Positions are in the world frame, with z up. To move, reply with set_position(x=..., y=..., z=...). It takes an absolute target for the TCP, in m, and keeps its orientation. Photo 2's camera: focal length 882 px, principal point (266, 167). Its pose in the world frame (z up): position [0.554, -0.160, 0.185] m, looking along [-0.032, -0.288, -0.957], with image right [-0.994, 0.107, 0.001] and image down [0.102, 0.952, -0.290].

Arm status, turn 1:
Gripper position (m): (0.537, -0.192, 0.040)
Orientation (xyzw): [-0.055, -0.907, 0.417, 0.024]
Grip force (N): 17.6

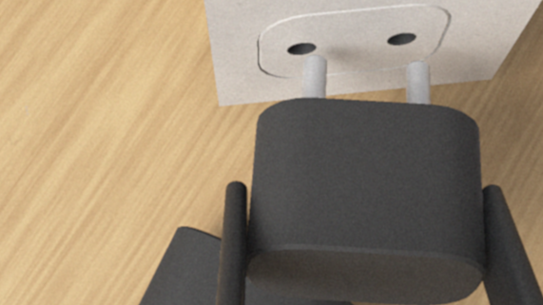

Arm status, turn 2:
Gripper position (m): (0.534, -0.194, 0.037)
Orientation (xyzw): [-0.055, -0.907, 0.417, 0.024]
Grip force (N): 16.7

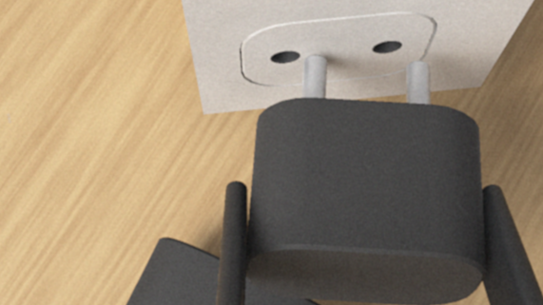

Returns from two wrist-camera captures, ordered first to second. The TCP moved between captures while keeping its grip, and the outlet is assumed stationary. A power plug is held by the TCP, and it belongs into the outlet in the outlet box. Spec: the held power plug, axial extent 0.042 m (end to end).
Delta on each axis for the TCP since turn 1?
(-0.003, -0.002, -0.003)

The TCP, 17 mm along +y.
set_position(x=0.534, y=-0.177, z=0.037)
